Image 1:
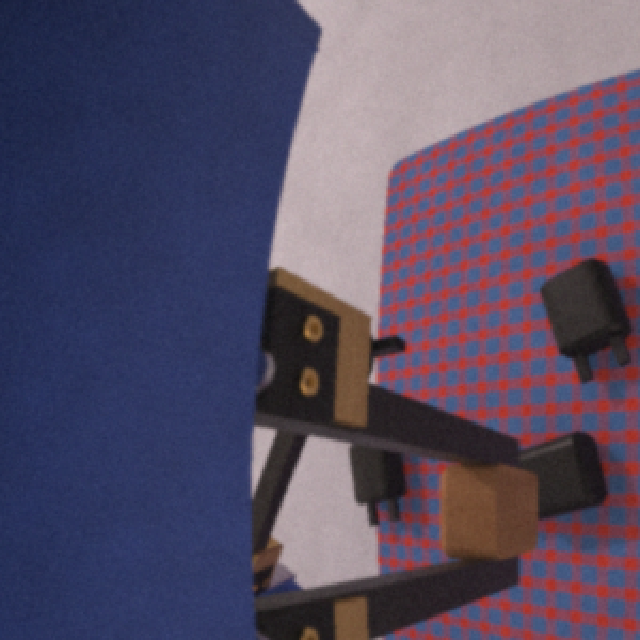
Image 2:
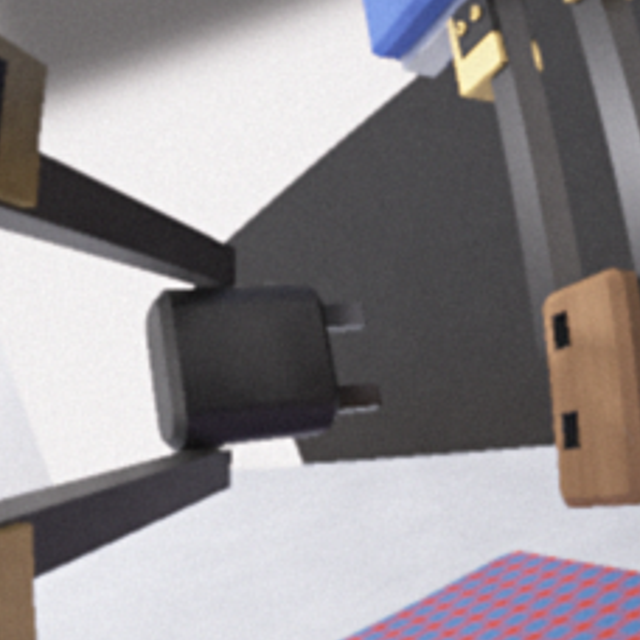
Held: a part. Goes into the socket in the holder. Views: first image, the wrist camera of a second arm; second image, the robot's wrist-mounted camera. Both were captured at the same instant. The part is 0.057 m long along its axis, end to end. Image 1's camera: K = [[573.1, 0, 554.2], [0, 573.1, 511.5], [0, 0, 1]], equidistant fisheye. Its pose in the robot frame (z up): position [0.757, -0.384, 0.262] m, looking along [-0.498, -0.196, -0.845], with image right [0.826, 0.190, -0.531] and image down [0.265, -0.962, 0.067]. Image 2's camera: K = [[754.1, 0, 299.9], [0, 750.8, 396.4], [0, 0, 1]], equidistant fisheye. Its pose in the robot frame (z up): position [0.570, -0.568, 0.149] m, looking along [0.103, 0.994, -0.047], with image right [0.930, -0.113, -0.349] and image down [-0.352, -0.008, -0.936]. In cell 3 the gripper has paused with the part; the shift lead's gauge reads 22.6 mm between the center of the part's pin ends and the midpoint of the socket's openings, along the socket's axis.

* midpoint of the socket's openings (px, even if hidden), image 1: (463, 494)
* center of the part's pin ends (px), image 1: (383, 332)
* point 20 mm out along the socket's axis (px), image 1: (407, 494)
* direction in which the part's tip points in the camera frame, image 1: [0.95, -0.05, -0.30]
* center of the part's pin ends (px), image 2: (369, 355)
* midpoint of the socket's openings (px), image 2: (565, 380)
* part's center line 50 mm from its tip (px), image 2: (185, 369)
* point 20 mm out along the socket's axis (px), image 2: (490, 378)
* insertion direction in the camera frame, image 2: [0.94, 0.00, 0.33]
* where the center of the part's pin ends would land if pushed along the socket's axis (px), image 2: (443, 357)
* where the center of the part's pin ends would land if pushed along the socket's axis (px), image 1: (449, 324)
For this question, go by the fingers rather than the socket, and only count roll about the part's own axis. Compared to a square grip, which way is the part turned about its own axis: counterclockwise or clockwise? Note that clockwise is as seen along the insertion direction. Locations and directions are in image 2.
counterclockwise
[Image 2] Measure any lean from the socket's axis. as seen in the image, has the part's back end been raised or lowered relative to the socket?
it's been lowered.
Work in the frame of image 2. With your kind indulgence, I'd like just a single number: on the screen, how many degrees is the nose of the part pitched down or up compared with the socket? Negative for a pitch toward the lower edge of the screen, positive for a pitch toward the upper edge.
+5°
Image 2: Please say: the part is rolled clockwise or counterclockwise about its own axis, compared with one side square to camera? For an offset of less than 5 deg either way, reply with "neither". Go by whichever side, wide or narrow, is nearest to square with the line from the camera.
counterclockwise
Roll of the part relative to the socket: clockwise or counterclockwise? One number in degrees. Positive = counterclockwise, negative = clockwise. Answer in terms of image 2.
4
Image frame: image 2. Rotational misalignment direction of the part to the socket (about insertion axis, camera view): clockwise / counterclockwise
counterclockwise
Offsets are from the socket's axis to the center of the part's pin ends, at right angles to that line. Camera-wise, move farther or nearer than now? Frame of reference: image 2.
Nearer
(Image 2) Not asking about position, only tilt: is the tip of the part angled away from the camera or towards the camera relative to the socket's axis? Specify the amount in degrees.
away, 4 deg
